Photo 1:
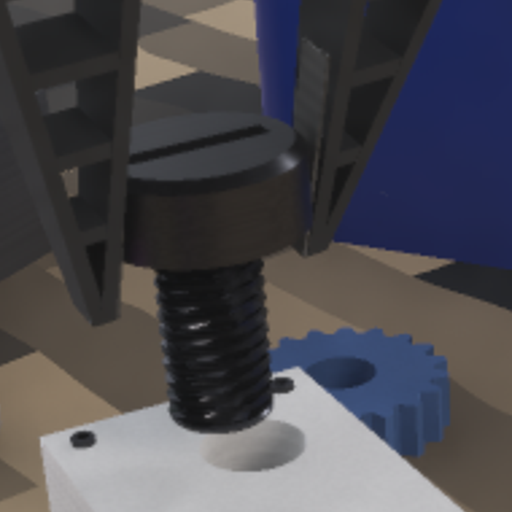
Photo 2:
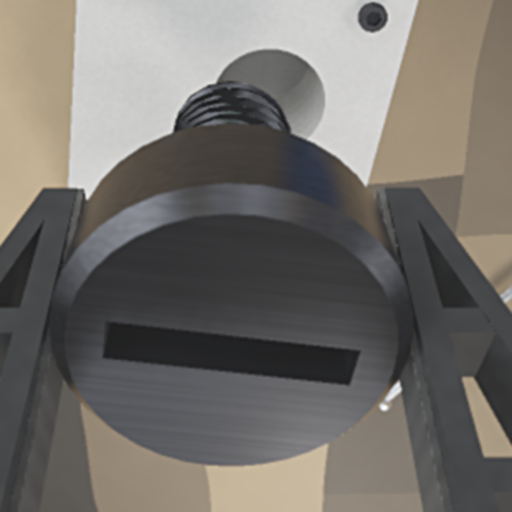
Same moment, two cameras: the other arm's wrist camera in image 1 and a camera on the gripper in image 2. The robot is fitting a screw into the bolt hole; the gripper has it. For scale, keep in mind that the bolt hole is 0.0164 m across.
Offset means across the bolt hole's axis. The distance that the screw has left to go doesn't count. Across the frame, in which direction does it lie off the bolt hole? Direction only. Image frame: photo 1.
left
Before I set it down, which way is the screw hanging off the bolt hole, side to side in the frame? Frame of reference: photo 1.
Left
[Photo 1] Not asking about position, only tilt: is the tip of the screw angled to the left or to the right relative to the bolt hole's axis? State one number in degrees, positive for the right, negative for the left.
0
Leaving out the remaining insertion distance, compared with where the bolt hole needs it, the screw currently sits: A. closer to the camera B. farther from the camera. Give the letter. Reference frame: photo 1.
A
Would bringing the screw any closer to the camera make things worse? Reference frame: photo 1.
Yes
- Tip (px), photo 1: [221, 410]
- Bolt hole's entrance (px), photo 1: [252, 444]
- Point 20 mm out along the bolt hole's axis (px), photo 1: [242, 325]
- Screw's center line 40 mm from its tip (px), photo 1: [196, 153]
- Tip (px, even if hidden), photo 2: [231, 134]
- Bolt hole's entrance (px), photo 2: [268, 103]
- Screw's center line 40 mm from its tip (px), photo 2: [231, 342]
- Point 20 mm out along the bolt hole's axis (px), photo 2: [276, 170]
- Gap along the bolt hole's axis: 8.1 mm
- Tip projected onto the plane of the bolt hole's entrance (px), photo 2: [231, 109]
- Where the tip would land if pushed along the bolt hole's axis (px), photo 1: [226, 458]
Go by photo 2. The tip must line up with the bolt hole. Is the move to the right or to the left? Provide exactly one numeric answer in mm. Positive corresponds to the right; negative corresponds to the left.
5.4
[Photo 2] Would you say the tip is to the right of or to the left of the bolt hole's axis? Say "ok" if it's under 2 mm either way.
Left
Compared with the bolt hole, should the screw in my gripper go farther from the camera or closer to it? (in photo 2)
It should go closer to the camera.
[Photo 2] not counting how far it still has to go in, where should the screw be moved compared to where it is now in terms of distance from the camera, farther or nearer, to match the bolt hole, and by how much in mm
nearer, 0.6 mm
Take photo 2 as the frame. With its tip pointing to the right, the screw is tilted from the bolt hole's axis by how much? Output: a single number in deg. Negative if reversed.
0
